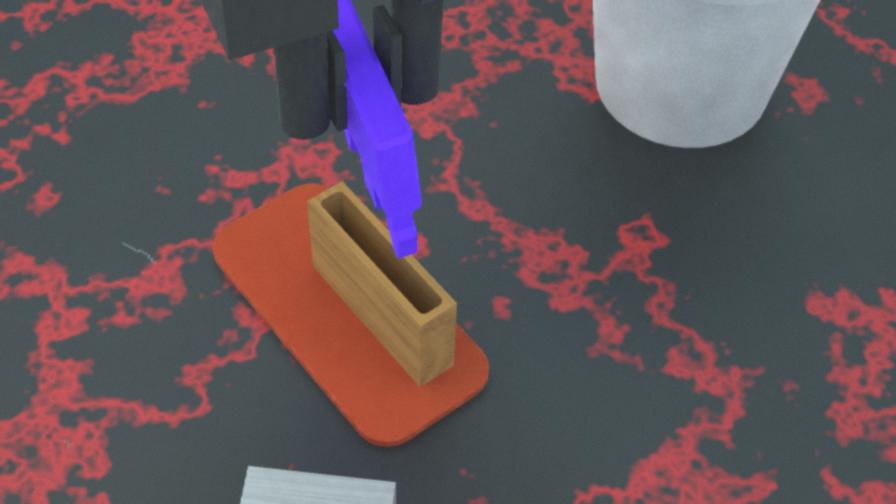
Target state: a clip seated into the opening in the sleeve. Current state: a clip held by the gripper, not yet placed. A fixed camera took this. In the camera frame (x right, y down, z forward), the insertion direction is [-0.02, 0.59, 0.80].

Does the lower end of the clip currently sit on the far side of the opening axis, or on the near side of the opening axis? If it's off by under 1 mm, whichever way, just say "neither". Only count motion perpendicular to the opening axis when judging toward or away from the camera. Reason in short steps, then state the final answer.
Lower end at [381, 194], opening at [380, 250]
Gap along the axis ≈ 14.6 mm
Pushed straight in, it lands at [382, 236]
Its miss has a component of 14.8 px to the far side
Scale that way ≈ 3.67 px/mm
Offset = 14.8 / 3.67 = 4.0 mm
So: Far side
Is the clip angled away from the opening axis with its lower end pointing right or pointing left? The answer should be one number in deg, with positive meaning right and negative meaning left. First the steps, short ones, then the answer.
Lower end at [381, 194]
30 mm back along its center line: [366, 107]
If it were straight, that would be at [379, 98]
The difference has a component of 13.0 px left
At about 5.16 px/mm, that's 13.0 / 5.16 = 2.5 mm
Its upper end leans asin(2.5 / 30) = 5° that way, so its lower end points right
So: 5
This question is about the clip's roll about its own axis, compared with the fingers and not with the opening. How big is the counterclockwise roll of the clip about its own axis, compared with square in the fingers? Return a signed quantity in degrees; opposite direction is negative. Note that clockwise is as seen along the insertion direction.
-3
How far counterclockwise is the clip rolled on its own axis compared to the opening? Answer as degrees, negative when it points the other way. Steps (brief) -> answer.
Across its lower end, its midline runs from [371, 197] to [391, 191]
Matched to the opening, that would run from [372, 200] to [389, 188]
So it's rolled about 17° clockwise
So: -17
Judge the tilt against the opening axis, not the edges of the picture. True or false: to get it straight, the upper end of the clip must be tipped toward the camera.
False
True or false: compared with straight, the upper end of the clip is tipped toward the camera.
True
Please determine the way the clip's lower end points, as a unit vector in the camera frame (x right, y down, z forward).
[0.06, 0.53, 0.85]
